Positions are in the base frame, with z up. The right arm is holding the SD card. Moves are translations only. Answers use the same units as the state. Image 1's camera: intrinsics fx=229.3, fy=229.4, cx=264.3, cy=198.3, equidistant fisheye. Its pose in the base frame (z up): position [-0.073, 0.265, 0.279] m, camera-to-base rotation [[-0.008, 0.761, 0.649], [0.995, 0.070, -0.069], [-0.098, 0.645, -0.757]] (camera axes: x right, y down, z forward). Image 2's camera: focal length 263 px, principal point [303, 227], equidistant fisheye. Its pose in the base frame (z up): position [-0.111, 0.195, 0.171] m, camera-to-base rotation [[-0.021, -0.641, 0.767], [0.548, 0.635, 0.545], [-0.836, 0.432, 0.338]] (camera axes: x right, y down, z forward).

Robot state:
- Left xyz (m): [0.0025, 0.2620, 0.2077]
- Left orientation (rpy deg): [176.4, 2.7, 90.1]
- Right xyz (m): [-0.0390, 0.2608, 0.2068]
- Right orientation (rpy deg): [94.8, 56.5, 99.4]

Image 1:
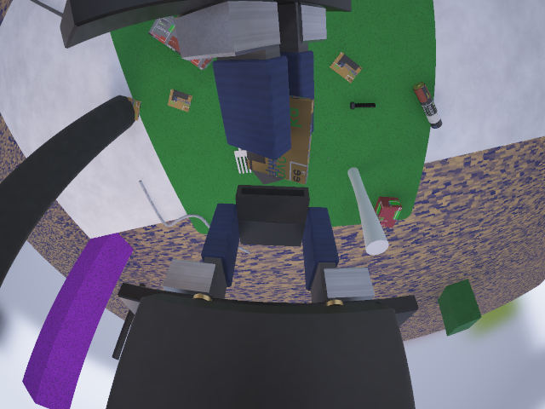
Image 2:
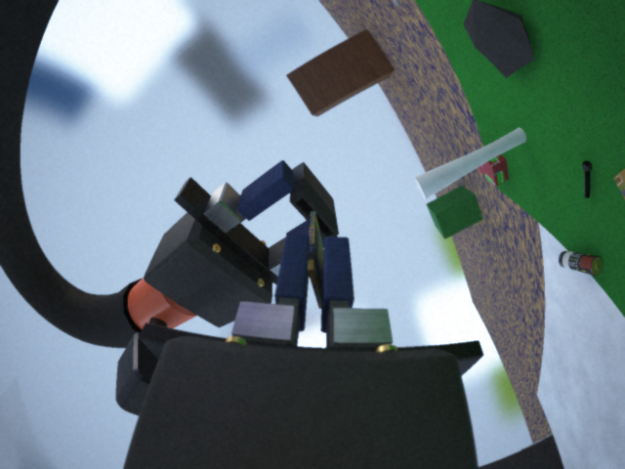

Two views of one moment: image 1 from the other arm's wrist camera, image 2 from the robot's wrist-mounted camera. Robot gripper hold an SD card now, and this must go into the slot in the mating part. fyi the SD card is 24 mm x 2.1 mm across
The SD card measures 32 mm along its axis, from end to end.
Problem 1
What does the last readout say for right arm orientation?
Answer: [94.8, 56.5, 99.4]
